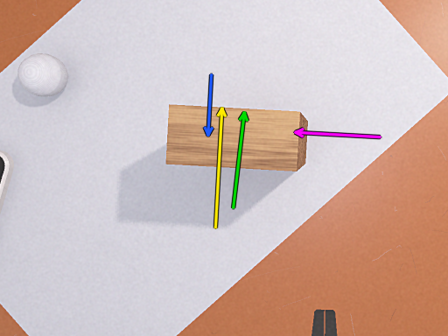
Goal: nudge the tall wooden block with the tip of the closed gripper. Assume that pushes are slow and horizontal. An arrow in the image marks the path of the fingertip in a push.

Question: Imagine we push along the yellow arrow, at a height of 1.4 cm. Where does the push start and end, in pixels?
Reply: From (215, 227) to (222, 108)

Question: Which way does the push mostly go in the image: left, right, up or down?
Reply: up

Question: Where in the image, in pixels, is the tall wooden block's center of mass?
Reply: (248, 139)

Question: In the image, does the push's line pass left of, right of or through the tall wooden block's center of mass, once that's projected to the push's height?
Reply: Left of it

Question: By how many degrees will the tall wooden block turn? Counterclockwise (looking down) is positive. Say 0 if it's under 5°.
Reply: -32
